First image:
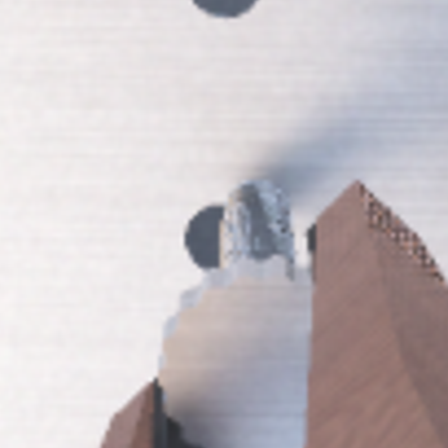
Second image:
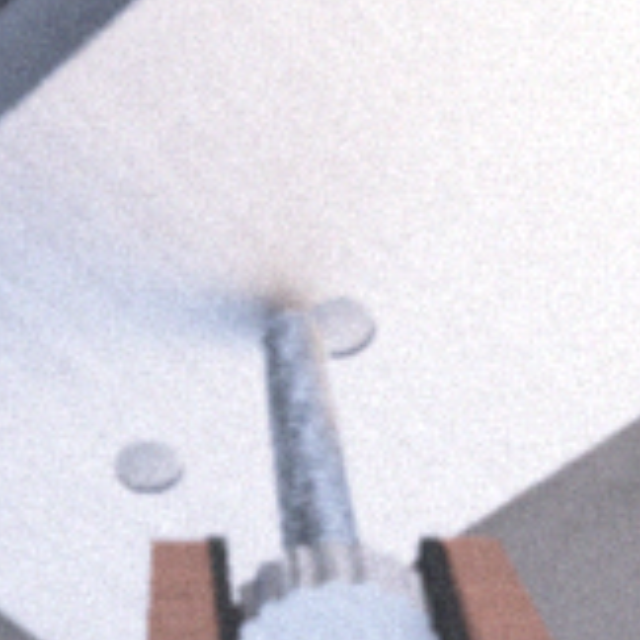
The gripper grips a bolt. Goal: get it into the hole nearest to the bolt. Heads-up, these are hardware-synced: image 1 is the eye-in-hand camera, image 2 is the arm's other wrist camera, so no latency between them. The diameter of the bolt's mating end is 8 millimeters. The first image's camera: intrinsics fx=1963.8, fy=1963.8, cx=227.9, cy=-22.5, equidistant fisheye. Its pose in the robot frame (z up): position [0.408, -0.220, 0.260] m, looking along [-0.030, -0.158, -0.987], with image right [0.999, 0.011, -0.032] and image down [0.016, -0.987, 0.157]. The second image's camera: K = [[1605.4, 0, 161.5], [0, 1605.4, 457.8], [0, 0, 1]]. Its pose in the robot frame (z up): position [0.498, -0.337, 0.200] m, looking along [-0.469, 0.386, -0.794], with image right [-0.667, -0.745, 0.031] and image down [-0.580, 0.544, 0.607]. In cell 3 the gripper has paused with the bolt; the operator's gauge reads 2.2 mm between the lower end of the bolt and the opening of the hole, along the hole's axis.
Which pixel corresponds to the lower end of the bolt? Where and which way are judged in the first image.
[256, 210]
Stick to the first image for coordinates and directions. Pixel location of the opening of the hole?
[222, 239]
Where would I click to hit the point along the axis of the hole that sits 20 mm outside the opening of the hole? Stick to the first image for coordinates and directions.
[215, 292]
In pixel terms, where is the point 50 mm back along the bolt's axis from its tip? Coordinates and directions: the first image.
[263, 354]
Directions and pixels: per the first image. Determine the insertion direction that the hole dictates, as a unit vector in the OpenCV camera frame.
[0.03, -0.16, 0.99]
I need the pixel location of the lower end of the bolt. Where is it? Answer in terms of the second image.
[292, 338]
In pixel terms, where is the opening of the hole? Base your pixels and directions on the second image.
[339, 328]
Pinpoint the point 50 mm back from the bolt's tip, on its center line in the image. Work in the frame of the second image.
[330, 619]
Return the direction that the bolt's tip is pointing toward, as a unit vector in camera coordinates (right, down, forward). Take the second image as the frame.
[-0.01, -0.59, 0.81]
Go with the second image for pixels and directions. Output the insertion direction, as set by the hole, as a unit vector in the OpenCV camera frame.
[-0.03, -0.61, 0.79]
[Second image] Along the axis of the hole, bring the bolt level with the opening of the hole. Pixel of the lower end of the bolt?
[290, 328]
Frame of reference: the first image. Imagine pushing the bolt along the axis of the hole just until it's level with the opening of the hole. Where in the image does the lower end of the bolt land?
[257, 205]
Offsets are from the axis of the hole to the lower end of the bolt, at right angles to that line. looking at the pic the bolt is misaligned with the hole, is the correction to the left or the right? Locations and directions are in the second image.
to the right
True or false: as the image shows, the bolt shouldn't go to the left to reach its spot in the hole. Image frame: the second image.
True
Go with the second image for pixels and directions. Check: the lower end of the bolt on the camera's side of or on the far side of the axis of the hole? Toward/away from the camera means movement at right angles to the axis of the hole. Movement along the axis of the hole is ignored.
camera's side
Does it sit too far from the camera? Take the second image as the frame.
No.
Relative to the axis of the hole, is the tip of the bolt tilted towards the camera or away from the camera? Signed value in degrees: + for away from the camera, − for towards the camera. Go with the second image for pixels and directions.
+1
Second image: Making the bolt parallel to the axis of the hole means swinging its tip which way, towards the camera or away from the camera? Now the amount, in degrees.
towards, 1 degree
